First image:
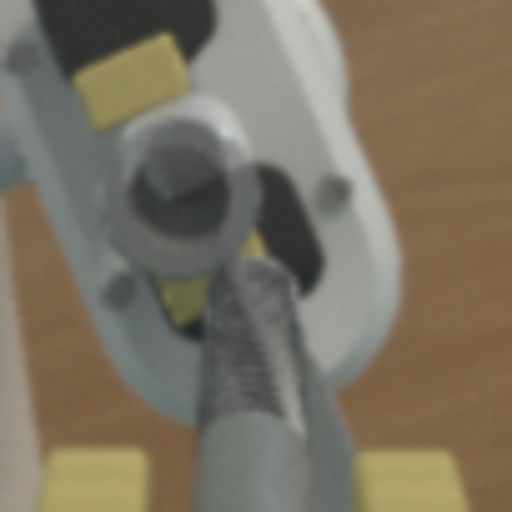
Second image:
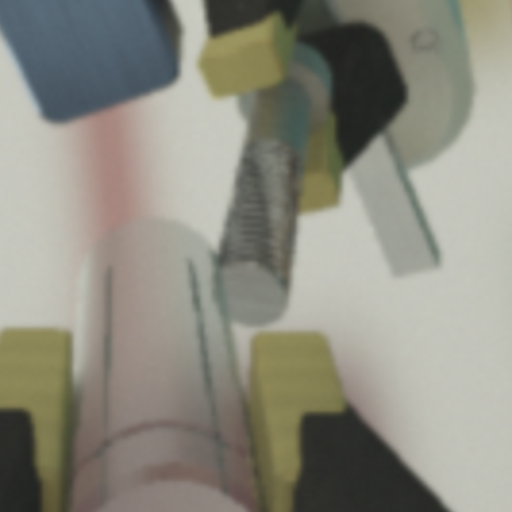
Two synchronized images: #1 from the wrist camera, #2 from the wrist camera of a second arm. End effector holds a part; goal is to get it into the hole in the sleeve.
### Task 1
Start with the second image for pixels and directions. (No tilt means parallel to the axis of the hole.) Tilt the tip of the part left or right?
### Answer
Right
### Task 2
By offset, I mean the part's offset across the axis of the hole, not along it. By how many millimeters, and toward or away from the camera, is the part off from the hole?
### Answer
3.9 mm away from the camera.
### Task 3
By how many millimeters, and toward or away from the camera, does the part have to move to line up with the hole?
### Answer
3.9 mm toward the camera.
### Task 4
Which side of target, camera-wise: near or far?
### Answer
Far.
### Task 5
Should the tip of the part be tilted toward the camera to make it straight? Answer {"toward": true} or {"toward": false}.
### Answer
{"toward": true}
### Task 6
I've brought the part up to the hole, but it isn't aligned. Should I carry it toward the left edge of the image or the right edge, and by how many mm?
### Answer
The left edge, 9.1 mm
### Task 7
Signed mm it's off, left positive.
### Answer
-9.1 mm
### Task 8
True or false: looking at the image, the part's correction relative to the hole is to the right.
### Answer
False
